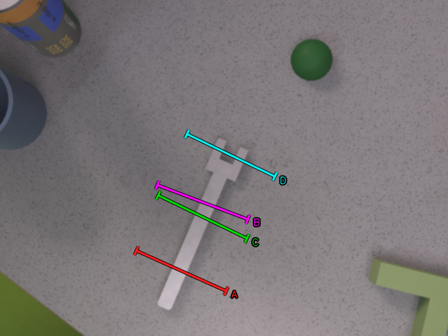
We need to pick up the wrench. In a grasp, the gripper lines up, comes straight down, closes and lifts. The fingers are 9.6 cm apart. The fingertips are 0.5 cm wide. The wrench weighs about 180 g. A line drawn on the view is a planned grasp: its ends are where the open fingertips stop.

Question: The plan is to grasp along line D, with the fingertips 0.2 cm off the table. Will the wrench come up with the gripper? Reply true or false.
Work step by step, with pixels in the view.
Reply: Open fingertips: (187, 134) and (274, 176)
Way in: clear.
The fingers overlap it by 0.6 cm from their tips.
Width at the pads: 3.0 cm
Once gripped, the pads press on it head-on.
Weight: about 180 g
Center of mass: (201, 217), 6.7 cm horizontally from the middle of where it's gripped
The pads can hold that.
Answer: true
